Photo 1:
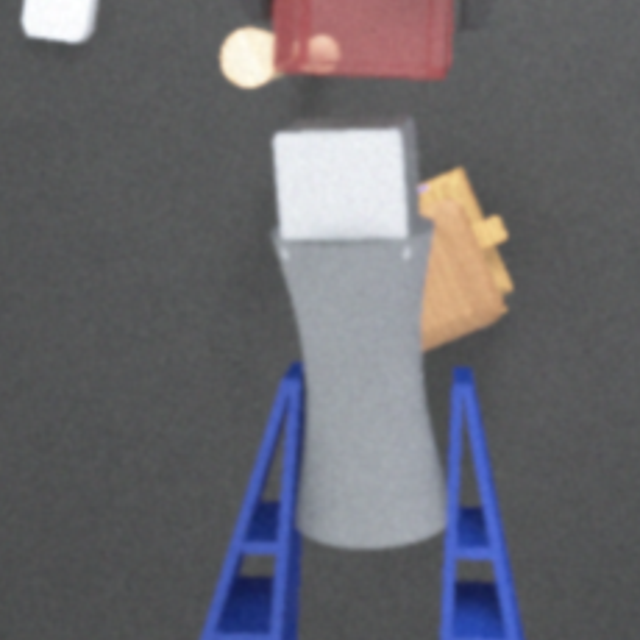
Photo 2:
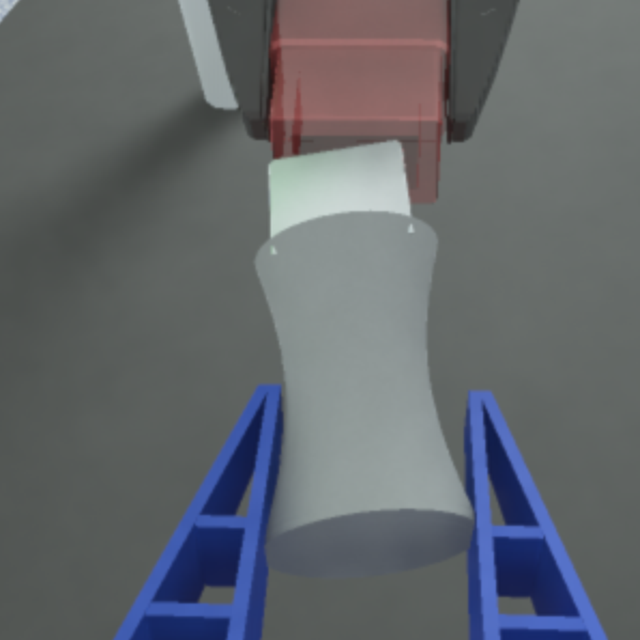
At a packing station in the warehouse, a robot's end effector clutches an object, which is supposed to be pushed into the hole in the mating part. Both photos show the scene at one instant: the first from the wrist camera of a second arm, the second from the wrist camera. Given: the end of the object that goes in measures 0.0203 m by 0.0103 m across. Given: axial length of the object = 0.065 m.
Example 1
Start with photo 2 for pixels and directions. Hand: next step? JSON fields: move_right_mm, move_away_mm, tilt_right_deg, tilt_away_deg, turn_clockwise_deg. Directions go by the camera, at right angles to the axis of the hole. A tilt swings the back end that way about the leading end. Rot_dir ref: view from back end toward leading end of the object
{"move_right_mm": 2.5, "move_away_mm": 4.1, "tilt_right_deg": -6, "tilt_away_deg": -1, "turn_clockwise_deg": 7}
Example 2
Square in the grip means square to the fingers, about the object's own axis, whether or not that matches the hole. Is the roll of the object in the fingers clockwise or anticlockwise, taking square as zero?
anticlockwise
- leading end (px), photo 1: (345,124)
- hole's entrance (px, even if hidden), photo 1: (365,69)
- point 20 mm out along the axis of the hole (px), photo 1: (360,189)
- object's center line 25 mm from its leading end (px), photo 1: (356,276)
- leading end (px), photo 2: (339,175)
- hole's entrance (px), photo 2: (356,162)
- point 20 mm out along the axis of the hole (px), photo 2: (351,249)
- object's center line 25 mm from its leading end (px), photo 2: (349,295)
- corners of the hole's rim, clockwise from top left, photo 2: (291,135), (420,136), (418,189), (295,188)
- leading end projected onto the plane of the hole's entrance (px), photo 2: (341,140)
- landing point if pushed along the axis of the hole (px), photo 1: (347,72)
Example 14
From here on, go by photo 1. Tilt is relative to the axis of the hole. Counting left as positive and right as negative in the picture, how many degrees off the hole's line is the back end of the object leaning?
-6°
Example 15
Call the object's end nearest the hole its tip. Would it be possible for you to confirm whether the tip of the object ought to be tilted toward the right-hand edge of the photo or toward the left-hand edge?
It ought to be tilted toward the right-hand edge.
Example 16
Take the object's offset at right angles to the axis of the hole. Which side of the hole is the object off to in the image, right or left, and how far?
Left, 2.8 mm
